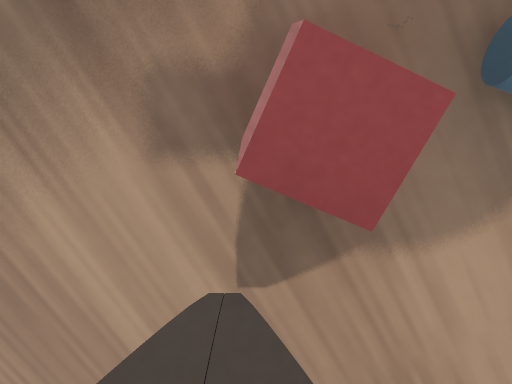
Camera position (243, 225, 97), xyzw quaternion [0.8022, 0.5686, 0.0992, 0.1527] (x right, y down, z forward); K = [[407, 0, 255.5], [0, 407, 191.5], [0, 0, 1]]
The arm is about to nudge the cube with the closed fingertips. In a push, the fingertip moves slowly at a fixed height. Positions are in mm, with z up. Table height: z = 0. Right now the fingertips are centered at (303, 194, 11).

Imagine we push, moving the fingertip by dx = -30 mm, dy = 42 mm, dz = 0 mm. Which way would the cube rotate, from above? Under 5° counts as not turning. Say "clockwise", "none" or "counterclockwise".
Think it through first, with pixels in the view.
The push goes from (226, 313) to (355, 155).
In the view, it goes mostly up.
The center of mass is at (328, 119).
The push's line passes right of the center of mass.
Pushing up, right of the center of mass, turns it counterclockwise.
Answer: counterclockwise

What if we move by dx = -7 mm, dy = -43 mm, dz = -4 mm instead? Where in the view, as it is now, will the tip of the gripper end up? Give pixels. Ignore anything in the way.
(72, 327)

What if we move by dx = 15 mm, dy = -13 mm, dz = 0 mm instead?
(202, 369)
